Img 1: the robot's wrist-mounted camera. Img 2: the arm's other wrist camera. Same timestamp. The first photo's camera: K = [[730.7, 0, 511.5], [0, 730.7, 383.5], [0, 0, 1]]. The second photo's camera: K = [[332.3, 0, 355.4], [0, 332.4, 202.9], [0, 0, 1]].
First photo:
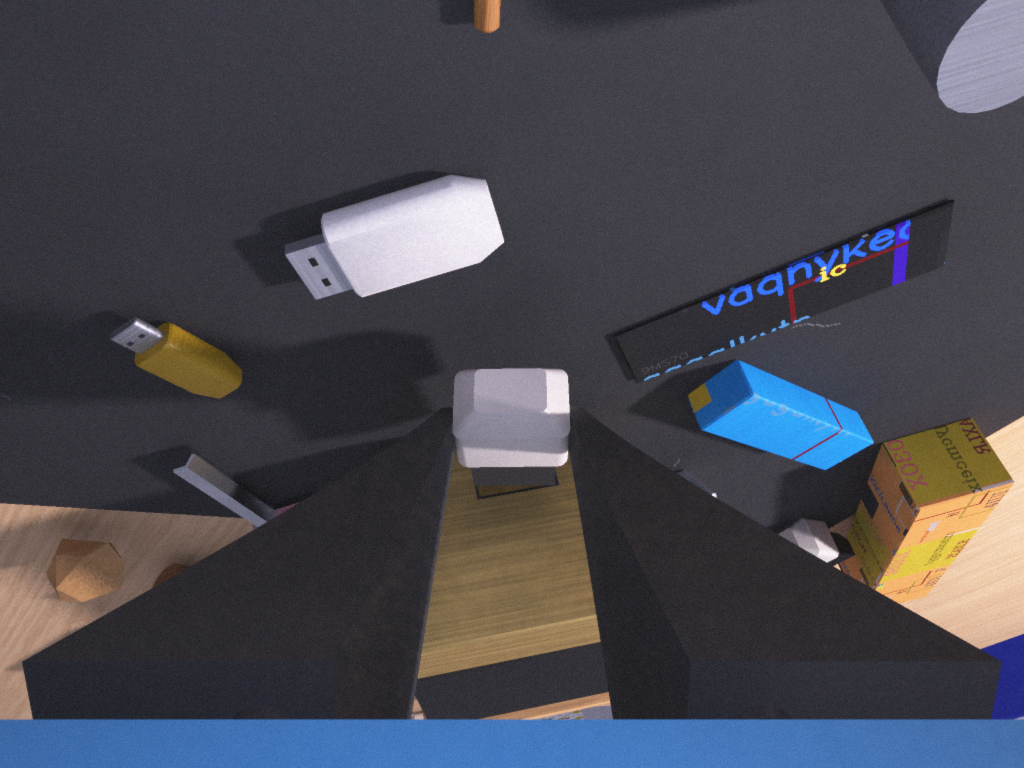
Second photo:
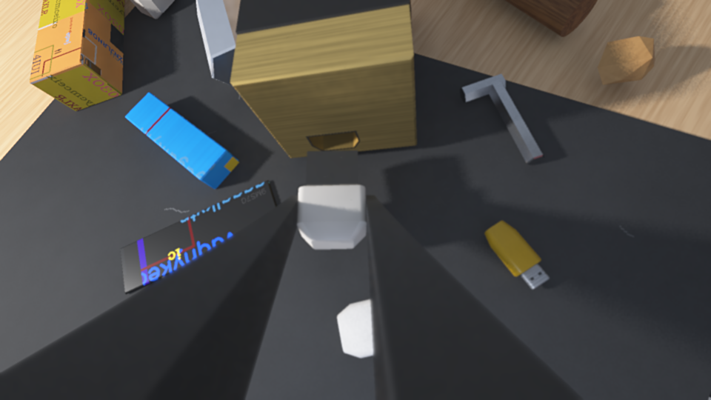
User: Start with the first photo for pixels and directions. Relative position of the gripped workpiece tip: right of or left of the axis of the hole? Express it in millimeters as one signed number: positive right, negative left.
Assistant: 0.2
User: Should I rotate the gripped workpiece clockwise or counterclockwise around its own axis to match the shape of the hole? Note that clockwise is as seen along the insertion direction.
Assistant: Counterclockwise
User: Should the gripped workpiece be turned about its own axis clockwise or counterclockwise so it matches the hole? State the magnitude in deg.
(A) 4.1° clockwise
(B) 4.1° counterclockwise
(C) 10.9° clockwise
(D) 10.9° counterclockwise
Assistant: D
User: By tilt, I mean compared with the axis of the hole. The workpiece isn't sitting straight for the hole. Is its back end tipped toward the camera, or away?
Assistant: Toward
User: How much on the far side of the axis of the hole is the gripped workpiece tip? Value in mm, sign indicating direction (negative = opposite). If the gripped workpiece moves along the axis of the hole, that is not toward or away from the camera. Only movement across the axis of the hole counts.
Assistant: -4.0
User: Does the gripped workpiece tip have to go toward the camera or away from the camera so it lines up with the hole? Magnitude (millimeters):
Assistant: 4.0 mm away
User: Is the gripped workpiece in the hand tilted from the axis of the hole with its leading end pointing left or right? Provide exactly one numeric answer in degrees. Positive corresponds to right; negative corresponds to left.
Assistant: 0.9
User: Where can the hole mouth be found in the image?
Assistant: (513,469)
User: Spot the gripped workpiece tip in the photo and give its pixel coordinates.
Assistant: (514,463)
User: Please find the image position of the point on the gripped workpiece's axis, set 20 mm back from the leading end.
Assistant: (512,429)
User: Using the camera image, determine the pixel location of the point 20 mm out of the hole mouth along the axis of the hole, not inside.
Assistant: (513,432)
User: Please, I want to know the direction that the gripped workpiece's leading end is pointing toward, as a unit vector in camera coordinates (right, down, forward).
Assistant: [0.02, 0.51, 0.86]
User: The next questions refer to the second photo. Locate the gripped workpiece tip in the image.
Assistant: (333,158)
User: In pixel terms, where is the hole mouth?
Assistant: (334,141)
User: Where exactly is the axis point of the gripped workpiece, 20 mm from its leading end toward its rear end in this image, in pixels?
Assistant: (333,200)
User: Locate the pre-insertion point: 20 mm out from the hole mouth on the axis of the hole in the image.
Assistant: (334,181)
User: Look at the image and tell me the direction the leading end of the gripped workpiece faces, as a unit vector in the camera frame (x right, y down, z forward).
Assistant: [-0.02, -0.91, 0.42]
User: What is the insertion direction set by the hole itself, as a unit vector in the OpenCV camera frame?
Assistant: [-0.01, -0.94, 0.34]
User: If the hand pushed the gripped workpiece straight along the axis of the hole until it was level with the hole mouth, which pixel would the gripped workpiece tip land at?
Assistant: (333,137)
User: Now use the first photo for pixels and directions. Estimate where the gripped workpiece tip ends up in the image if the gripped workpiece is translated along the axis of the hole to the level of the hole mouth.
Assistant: (514,482)
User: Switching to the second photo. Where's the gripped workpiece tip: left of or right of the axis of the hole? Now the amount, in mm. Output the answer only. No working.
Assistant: 0.5 mm left
